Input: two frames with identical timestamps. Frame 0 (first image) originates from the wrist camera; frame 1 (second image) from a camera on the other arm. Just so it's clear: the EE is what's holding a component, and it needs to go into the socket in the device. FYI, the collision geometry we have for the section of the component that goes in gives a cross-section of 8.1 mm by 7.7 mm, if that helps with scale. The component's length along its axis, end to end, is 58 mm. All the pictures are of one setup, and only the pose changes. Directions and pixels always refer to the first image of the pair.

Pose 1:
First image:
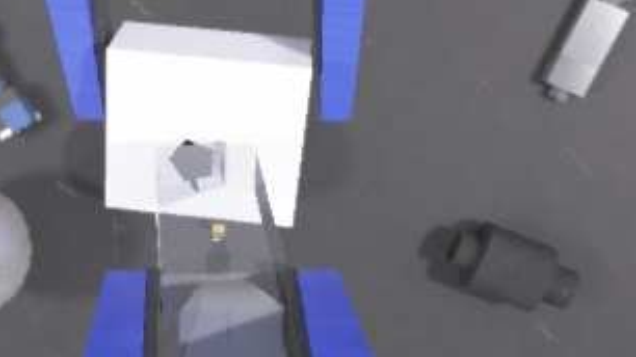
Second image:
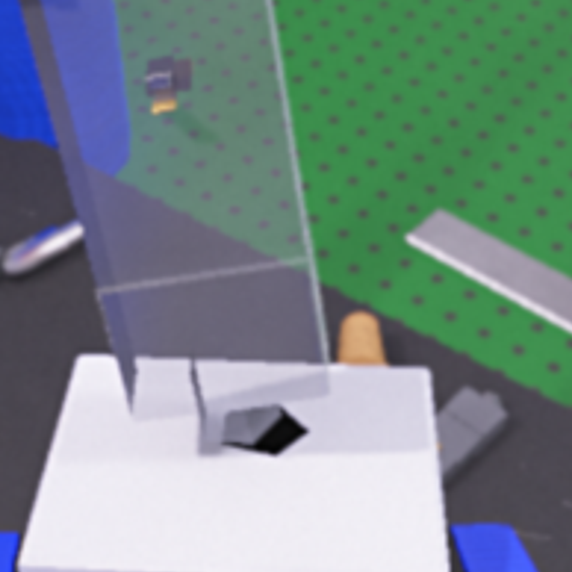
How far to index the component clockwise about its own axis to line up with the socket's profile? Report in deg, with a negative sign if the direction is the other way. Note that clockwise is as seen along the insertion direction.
2.8
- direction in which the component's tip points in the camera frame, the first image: [-0.07, -0.51, 0.86]

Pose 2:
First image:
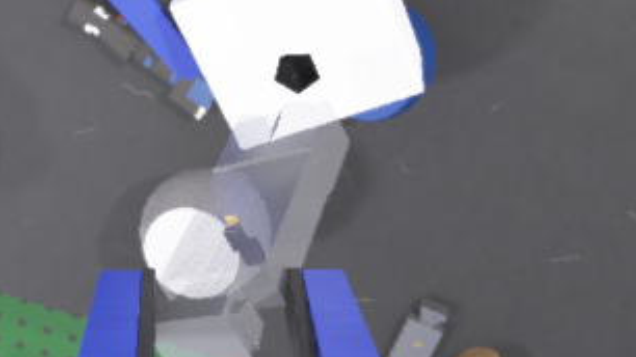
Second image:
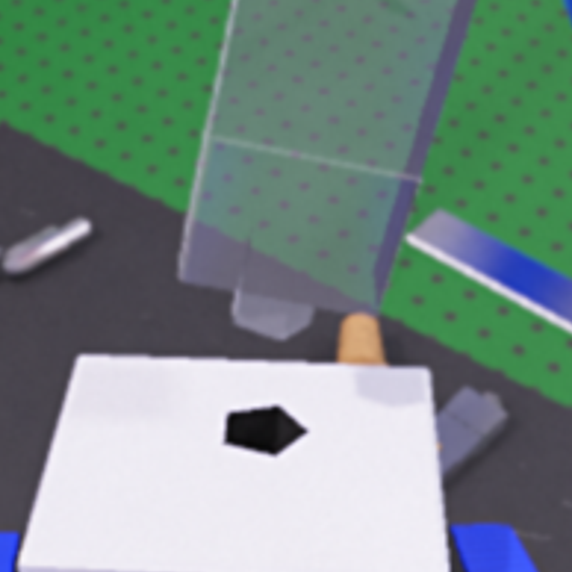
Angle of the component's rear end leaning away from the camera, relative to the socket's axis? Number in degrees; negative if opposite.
5.8
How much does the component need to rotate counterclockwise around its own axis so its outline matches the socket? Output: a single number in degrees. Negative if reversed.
-1.7
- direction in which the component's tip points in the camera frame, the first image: [0.32, -0.65, 0.69]

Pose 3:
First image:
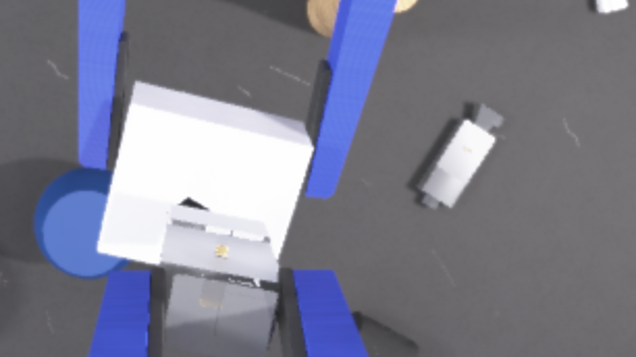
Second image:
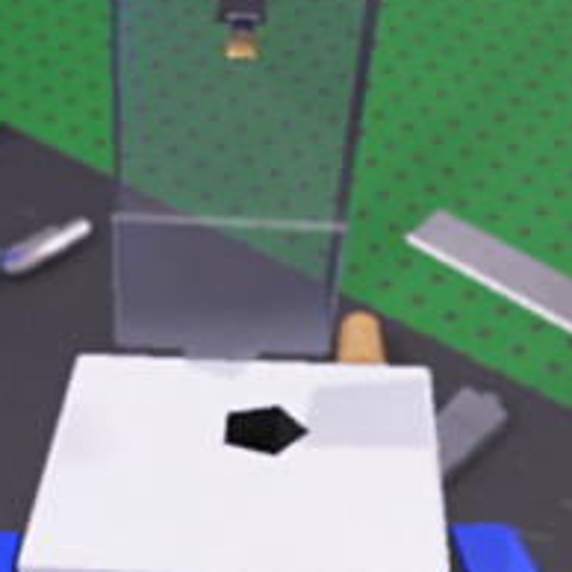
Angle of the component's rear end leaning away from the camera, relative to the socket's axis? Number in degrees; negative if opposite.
-12.6
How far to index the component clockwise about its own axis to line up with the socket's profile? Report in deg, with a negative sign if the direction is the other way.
3.3
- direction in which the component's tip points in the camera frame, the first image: [-0.01, -0.21, 0.98]
